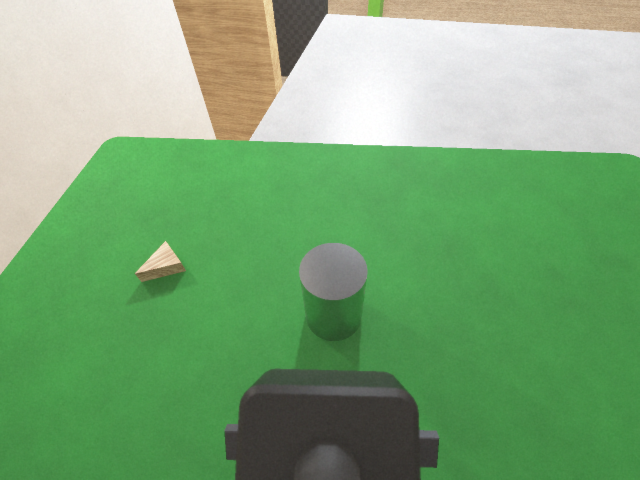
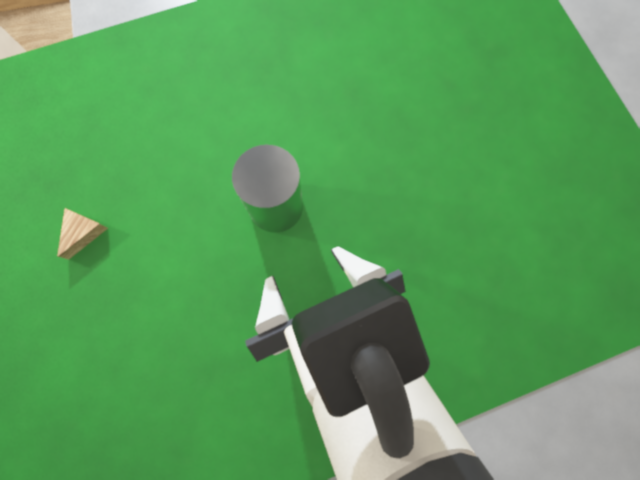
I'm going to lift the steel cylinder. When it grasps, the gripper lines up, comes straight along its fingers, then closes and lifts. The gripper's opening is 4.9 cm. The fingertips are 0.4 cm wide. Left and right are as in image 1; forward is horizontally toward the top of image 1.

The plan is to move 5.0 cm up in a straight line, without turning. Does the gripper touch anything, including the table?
No
